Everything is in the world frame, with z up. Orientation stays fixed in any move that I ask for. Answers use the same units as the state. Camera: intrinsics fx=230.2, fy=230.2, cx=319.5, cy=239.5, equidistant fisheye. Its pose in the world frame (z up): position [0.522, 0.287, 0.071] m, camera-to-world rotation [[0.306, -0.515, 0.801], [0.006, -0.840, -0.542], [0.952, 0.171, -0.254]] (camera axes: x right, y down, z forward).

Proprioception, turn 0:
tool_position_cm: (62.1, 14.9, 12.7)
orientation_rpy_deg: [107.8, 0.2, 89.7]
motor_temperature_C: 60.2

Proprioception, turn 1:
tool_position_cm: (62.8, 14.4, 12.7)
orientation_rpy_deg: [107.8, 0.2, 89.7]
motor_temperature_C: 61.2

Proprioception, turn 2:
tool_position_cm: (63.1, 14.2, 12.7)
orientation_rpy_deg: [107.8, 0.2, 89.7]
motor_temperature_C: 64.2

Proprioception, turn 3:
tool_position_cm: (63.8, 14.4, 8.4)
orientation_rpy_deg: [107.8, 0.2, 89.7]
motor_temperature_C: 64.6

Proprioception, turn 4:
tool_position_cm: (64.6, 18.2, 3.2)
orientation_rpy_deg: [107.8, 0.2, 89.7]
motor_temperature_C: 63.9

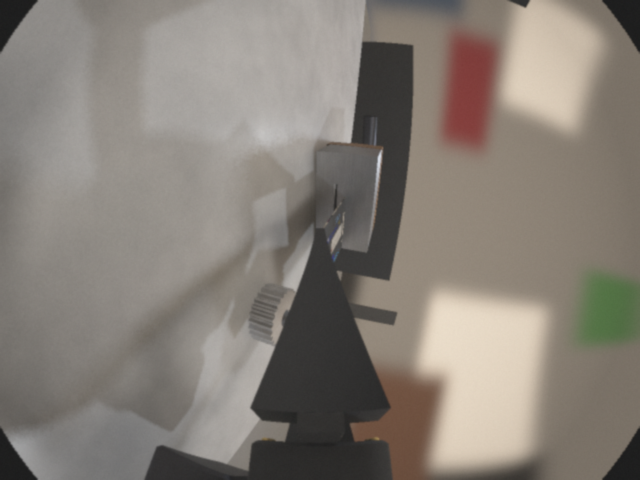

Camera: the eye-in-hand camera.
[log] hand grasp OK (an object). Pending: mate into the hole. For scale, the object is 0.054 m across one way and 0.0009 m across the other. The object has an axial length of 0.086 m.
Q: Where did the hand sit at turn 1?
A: (62.8, 14.4, 12.7)
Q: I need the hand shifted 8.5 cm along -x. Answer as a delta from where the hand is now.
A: (-8.5, 0.0, 0.0)
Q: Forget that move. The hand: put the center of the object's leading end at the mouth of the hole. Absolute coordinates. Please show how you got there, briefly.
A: Now at (64.6, 18.2, 3.2)
Move by (0.2, 1.1, -0.9)
x: 64.6 + 0.2 = 64.8
y: 18.2 + 1.1 = 19.3
z: 3.2 - 0.9 = 2.3
Final answer: (64.8, 19.3, 2.3)
